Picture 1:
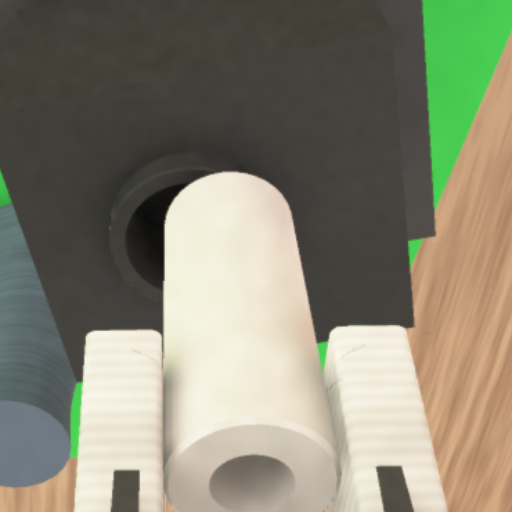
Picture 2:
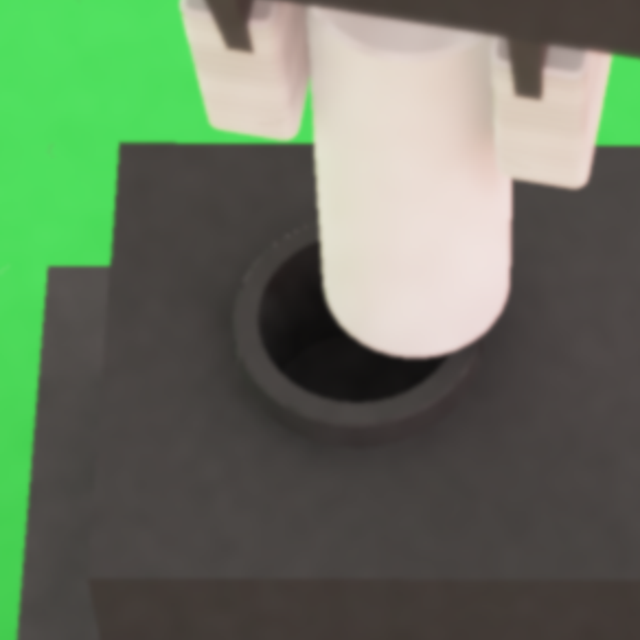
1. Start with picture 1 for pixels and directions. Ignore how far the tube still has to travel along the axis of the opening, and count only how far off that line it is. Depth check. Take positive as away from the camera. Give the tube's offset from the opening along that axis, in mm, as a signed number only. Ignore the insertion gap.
-4.2

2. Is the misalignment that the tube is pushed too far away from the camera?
No

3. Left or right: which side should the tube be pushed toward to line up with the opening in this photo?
left

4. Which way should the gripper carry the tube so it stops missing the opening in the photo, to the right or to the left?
It should carry it to the left.

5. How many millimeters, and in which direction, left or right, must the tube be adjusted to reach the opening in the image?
6.2 mm, left
